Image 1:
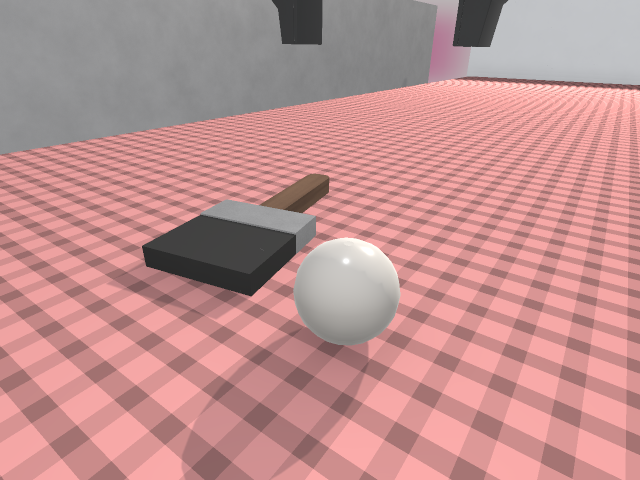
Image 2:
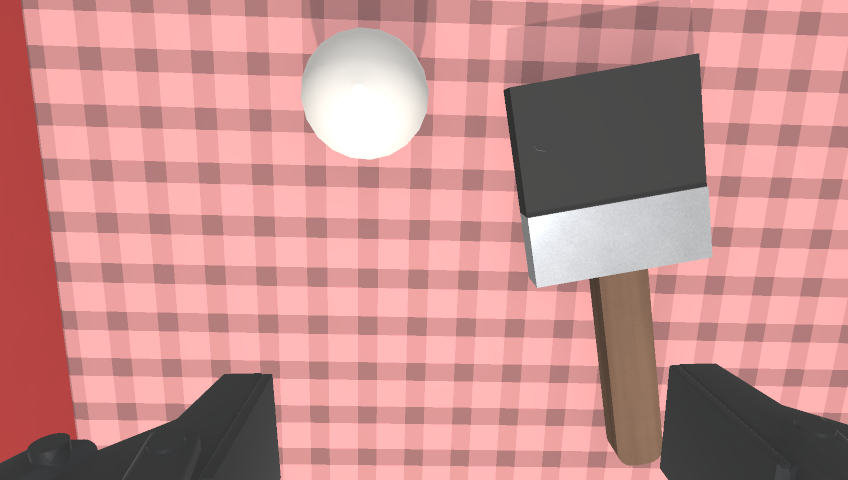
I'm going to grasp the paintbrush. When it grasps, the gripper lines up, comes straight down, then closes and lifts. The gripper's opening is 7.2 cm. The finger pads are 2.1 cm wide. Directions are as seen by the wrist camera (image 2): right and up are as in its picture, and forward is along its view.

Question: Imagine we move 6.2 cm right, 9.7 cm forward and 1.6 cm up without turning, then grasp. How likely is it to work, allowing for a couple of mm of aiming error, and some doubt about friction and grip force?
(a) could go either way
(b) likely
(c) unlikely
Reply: b
